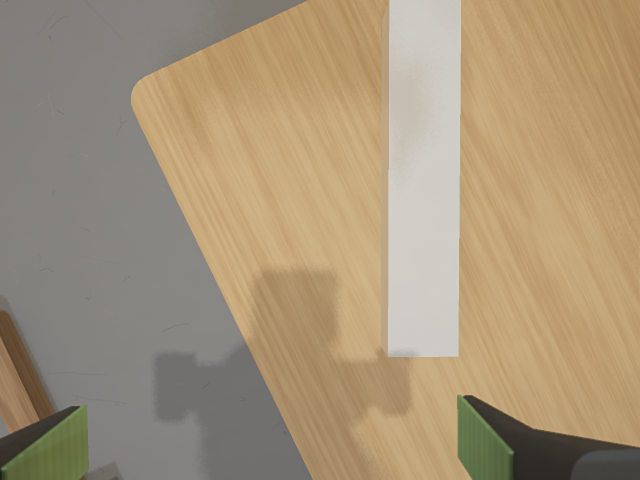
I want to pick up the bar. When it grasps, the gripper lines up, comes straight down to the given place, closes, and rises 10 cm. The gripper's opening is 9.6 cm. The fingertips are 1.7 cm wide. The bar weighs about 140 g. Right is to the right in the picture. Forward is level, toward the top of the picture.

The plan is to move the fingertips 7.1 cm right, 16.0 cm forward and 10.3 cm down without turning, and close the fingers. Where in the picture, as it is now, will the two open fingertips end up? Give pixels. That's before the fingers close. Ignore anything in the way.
(335, 23) and (519, 23)

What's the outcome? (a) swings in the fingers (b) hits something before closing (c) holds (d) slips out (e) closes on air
e

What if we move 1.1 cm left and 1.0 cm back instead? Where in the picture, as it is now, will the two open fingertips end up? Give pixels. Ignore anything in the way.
(45, 474) and (415, 462)
